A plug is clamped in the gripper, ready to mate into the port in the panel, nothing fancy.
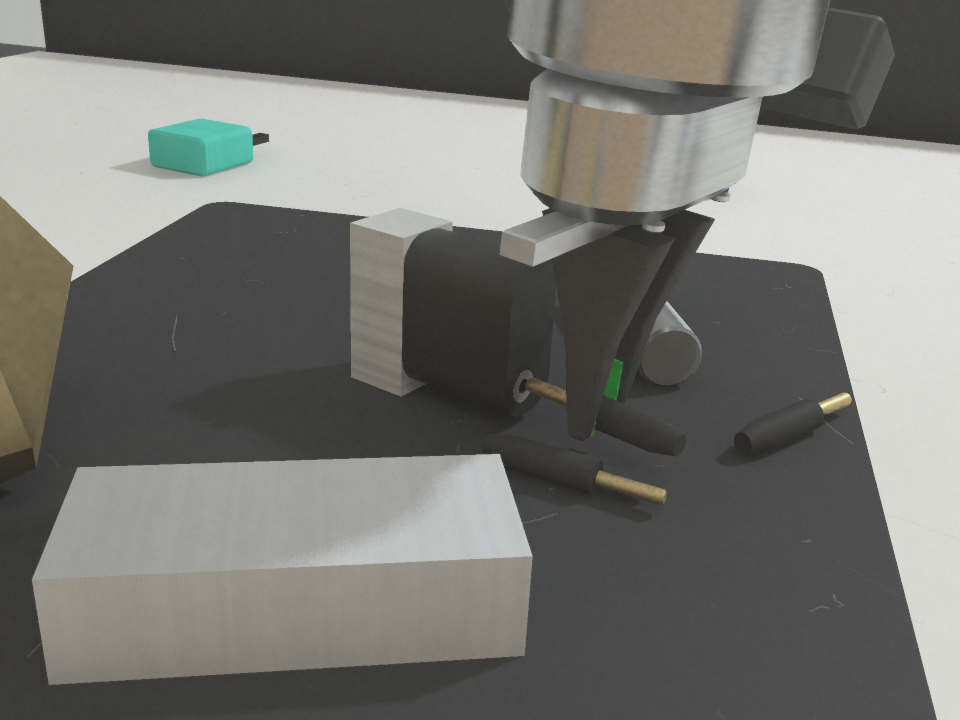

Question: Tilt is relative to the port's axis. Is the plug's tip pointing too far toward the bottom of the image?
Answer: No
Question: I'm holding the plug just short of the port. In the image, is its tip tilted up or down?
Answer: Up
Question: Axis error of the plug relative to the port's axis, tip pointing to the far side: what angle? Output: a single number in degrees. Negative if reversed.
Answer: 5
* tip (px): x=528, y=383
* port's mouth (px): x=523, y=386
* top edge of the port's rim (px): x=525, y=378
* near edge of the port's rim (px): x=519, y=384
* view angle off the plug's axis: 56°
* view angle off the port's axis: 61°
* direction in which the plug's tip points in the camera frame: [-0.74, -0.30, 0.60]
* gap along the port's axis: 2 mm
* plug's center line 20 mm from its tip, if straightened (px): x=590, y=405
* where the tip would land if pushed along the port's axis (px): x=523, y=381
